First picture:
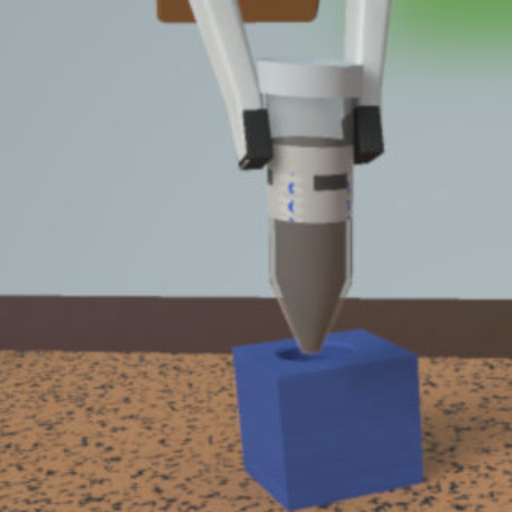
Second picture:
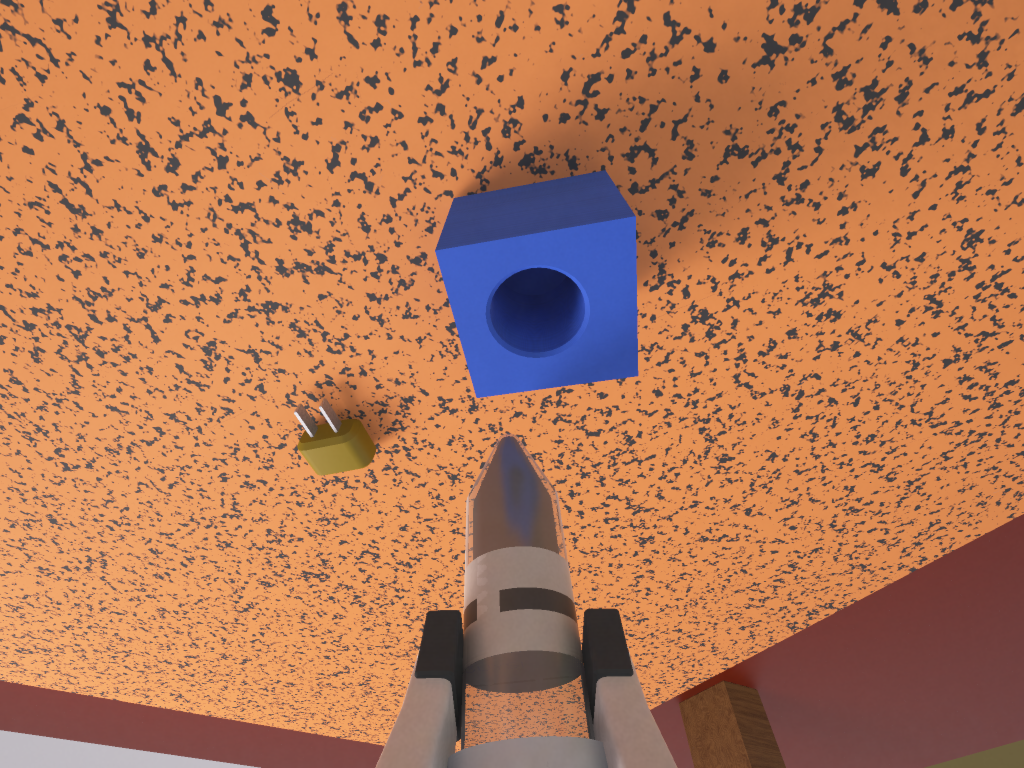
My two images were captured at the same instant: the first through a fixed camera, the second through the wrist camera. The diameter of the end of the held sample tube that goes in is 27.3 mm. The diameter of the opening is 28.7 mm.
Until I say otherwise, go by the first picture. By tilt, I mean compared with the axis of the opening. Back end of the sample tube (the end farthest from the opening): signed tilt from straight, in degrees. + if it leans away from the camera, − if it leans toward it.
-4°
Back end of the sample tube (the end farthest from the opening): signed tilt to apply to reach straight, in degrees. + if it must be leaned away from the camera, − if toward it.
4°
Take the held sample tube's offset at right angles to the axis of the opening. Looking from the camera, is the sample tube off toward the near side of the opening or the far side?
Near side
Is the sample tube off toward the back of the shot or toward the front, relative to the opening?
Toward the front
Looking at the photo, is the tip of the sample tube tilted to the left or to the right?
To the left.
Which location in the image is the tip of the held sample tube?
[311, 351]
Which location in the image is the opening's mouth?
[315, 350]
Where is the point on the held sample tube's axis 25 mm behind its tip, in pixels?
[311, 279]
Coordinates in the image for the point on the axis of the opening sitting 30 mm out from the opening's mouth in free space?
[309, 272]
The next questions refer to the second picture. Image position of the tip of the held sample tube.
[508, 440]
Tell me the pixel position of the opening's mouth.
[537, 314]
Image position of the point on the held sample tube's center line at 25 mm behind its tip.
[512, 503]
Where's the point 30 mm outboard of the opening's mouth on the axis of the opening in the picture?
[542, 372]
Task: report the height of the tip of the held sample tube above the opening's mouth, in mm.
10.3
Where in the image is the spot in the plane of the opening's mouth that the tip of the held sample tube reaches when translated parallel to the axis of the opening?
[508, 419]
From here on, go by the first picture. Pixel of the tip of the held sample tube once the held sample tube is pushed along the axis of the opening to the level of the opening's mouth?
[313, 380]
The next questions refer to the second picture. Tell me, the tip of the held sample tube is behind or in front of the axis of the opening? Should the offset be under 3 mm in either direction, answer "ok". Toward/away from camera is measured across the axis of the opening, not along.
behind
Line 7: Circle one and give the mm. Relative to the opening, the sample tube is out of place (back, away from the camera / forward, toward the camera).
Back, away from the camera, 41.7 mm
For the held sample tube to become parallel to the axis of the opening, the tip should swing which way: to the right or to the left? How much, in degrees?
3 degrees right
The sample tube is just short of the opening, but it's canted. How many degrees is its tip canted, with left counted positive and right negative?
+3°
